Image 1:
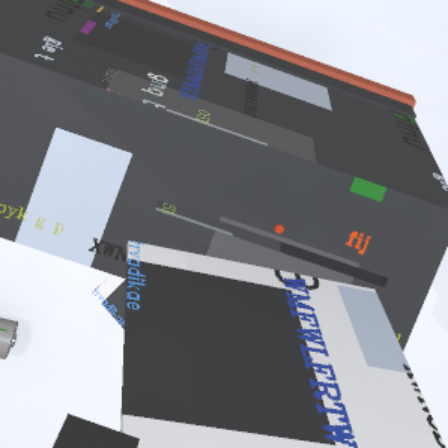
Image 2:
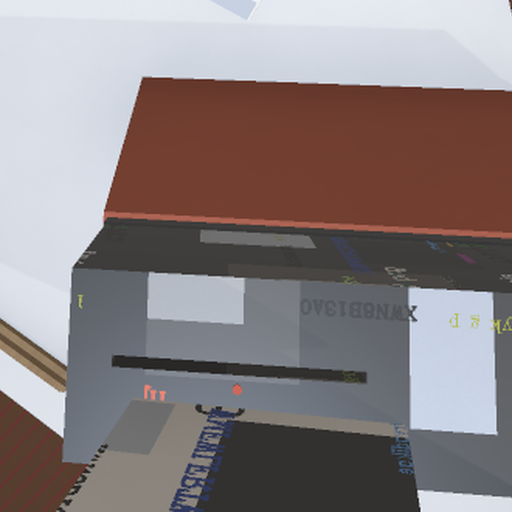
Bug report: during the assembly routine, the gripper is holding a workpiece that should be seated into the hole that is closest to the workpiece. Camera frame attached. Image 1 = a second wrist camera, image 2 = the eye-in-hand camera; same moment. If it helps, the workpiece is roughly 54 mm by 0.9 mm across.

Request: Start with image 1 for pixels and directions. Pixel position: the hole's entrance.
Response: (273, 244)
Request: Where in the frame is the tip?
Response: (255, 267)
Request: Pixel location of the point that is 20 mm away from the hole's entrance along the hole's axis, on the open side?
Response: (273, 299)
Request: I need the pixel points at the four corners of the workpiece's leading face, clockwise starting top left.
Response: (135, 241), (368, 287), (367, 291), (133, 245)
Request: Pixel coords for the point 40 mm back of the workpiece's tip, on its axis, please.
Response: (291, 426)
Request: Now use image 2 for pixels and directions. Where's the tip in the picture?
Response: (264, 412)
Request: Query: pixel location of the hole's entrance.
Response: (237, 369)
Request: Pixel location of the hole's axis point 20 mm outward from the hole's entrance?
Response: (240, 406)
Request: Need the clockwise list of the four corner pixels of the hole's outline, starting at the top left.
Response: (112, 354), (366, 371), (366, 384), (111, 366)
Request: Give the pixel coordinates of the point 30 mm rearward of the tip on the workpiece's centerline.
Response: (245, 486)
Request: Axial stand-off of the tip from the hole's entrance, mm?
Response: 15.5 mm
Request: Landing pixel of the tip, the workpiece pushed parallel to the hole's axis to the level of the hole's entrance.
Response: (260, 383)
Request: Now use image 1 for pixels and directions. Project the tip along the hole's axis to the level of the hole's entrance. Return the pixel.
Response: (256, 227)
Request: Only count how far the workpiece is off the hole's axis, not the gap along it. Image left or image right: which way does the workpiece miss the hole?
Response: Image left
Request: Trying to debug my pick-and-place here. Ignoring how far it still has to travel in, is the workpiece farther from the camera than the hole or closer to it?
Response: Closer
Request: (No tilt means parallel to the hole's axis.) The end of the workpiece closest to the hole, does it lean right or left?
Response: It leans left.
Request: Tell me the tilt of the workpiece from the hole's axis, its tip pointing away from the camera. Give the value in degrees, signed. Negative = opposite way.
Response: -2.9
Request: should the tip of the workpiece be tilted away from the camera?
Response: yes
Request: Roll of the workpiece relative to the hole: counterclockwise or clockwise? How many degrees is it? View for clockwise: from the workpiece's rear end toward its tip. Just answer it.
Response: Counterclockwise, 2.1 degrees
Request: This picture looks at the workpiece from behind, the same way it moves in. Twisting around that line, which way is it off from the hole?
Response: Counterclockwise.
